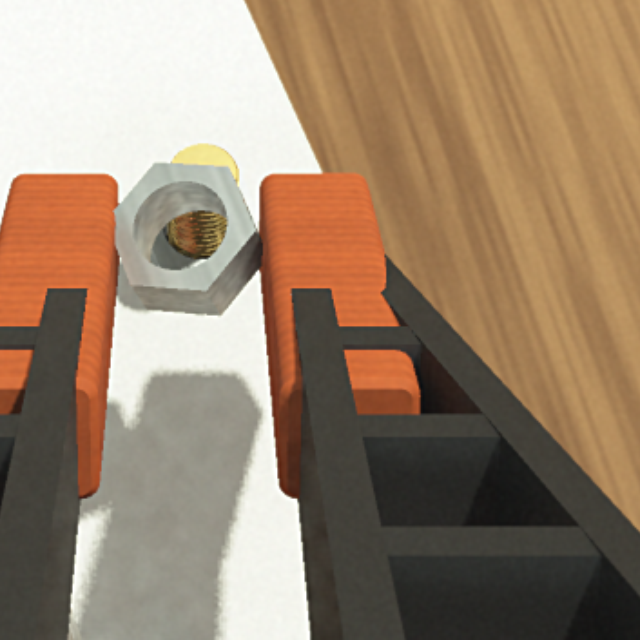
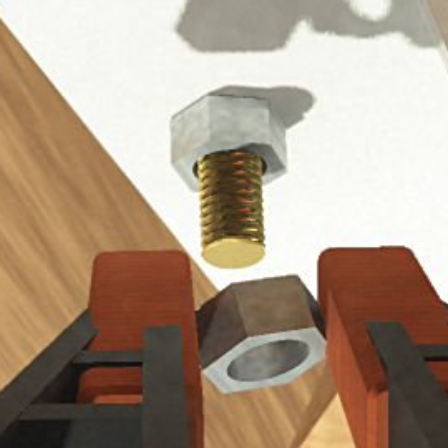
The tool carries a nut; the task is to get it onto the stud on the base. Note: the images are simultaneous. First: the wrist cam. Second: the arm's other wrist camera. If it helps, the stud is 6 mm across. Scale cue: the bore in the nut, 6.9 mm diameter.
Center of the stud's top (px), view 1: [203, 173]
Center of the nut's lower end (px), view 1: [196, 253]
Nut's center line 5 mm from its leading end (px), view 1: [180, 225]
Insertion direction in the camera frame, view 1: [0.00, 0.47, 0.88]
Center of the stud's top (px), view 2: [233, 256]
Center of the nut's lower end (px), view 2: [250, 305]
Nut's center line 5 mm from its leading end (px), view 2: [268, 359]
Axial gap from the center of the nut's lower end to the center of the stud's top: 10.8 mm
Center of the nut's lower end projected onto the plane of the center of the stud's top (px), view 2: [245, 188]
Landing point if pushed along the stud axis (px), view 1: [195, 313]

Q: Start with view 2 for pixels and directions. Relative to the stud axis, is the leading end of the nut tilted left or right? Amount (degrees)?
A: 13° left

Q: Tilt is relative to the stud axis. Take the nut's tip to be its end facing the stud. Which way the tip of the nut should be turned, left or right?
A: It should be turned to the right.

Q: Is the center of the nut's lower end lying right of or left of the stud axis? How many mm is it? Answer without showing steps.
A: 1.3 mm right

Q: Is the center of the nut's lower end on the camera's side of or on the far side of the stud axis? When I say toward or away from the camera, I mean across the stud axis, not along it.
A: Camera's side

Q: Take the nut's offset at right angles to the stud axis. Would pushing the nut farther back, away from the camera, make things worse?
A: No

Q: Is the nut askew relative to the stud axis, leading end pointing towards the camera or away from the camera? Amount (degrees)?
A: 1° away

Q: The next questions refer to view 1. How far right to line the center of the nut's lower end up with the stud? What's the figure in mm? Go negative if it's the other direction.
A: 0.5
